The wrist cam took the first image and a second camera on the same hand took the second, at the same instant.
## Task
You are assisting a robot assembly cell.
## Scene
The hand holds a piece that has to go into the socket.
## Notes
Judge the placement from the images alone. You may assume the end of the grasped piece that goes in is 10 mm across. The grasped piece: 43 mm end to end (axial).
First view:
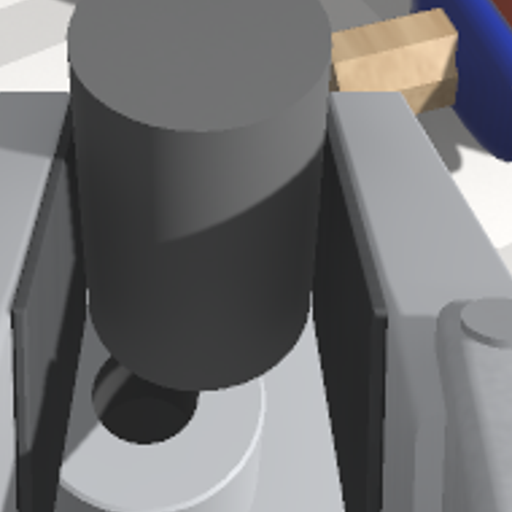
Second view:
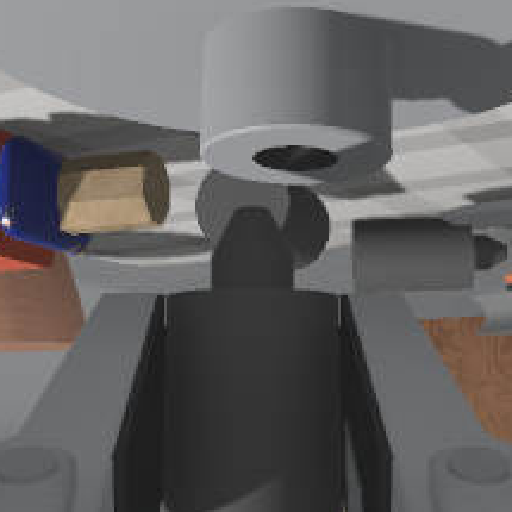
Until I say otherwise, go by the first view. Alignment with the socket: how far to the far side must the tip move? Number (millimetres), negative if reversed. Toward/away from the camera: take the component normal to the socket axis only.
0

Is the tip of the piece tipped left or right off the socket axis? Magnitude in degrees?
1.5° right

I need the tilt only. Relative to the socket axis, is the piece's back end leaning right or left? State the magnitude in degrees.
1.5° left

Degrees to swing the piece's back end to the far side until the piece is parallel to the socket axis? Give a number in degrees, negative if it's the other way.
-3.4
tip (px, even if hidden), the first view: (199, 359)
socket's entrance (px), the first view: (145, 392)
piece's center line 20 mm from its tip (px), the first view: (199, 224)
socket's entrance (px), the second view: (295, 158)
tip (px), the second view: (252, 209)
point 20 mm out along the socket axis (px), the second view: (293, 320)
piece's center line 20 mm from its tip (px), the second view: (252, 377)
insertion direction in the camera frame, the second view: [0.03, -0.95, 0.31]
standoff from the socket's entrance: 7 mm
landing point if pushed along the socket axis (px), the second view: (253, 157)
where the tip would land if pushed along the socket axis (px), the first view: (197, 395)
